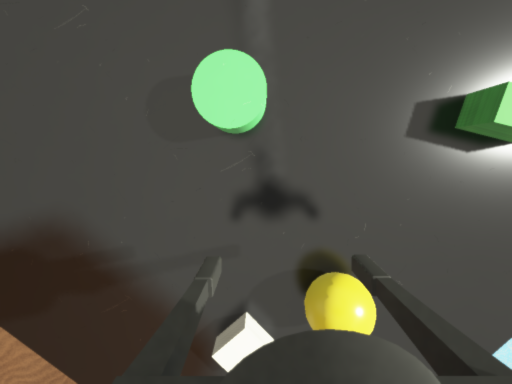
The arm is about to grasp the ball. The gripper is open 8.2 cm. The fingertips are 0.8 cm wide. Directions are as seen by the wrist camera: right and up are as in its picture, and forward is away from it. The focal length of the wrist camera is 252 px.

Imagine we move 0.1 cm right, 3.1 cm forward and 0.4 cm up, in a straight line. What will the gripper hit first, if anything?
Nothing

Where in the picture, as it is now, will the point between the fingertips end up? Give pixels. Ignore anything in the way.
(282, 246)

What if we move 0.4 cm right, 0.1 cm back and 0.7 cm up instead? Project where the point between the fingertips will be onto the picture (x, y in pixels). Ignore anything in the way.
(292, 252)

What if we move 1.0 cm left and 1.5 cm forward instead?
(268, 257)

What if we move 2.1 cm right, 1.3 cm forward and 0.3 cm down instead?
(314, 262)

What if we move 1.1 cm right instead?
(304, 263)
